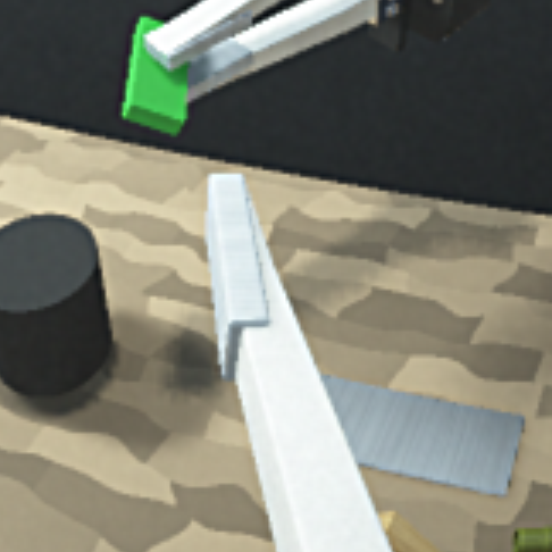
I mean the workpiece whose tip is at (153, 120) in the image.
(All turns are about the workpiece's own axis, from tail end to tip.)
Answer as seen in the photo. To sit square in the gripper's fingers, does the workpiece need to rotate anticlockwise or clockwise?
anticlockwise

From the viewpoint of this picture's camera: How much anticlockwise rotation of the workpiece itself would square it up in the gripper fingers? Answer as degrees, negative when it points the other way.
27

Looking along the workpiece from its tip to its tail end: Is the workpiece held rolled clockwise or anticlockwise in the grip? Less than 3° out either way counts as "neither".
clockwise
